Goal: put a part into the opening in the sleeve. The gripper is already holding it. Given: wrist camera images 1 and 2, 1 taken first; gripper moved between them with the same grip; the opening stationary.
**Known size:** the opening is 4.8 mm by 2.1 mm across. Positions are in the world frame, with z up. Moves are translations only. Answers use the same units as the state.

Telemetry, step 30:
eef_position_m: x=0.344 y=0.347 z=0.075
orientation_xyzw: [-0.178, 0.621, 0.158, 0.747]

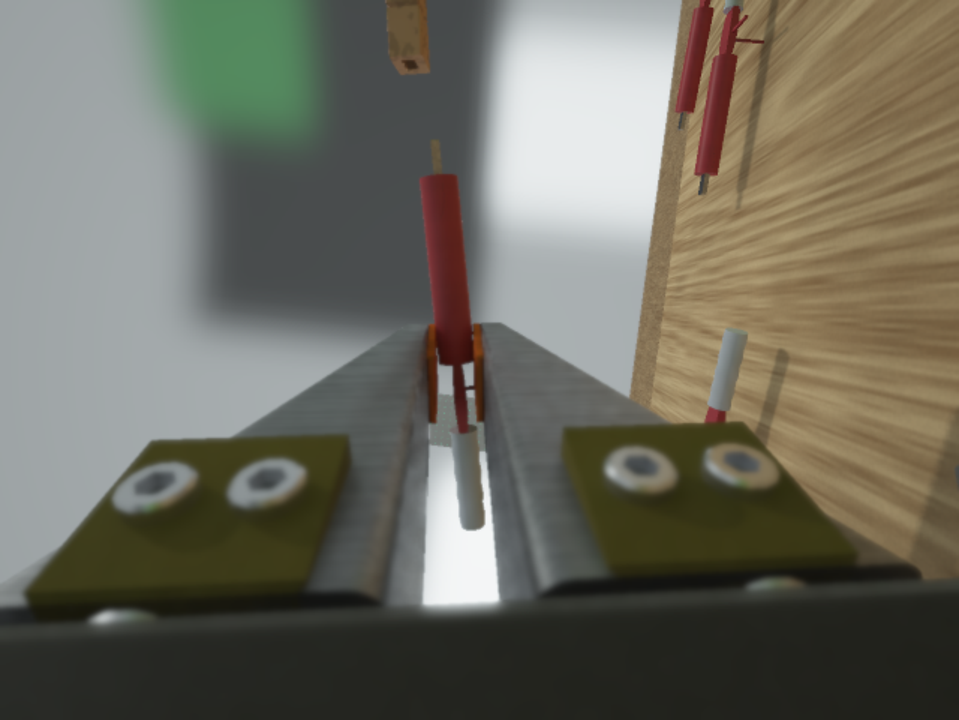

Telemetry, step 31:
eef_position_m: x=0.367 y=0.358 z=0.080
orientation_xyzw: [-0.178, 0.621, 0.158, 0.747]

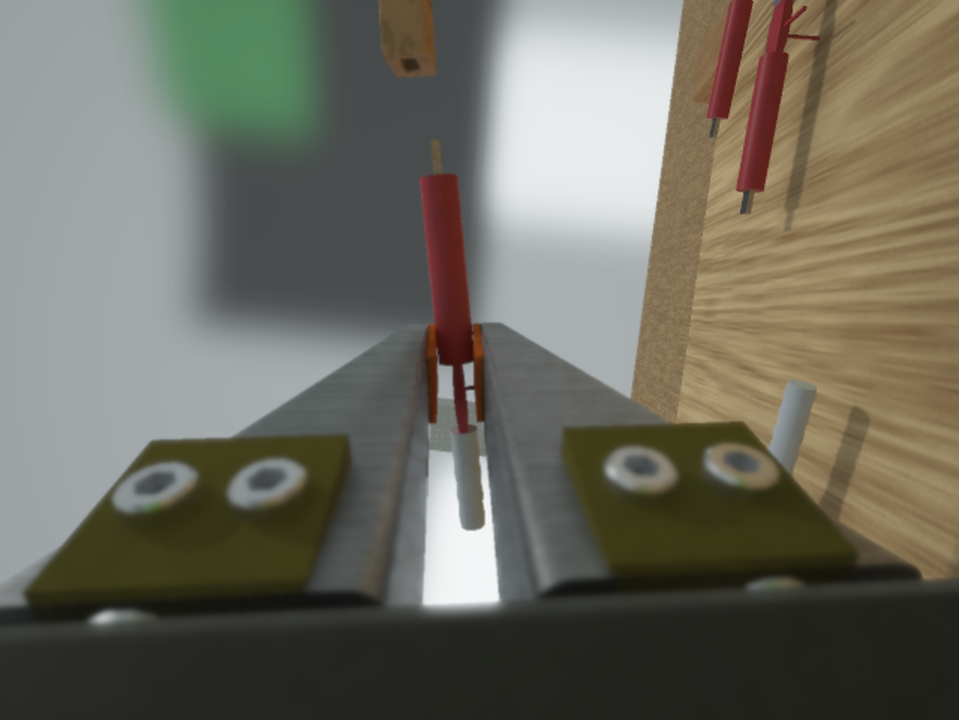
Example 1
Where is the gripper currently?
x=0.367 y=0.358 z=0.080
